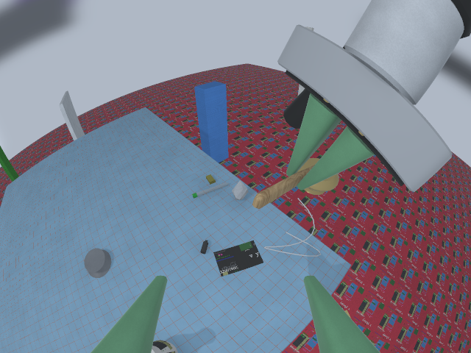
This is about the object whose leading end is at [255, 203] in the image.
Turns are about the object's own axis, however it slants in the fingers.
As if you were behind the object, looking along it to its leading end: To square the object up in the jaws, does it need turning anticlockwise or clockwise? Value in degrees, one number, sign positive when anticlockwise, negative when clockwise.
18
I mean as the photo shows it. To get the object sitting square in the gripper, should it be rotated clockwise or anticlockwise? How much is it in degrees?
Clockwise, 18°
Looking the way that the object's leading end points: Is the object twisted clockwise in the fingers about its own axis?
Yes
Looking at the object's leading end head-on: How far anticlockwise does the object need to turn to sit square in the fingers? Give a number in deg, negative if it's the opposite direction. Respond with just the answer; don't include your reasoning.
-18
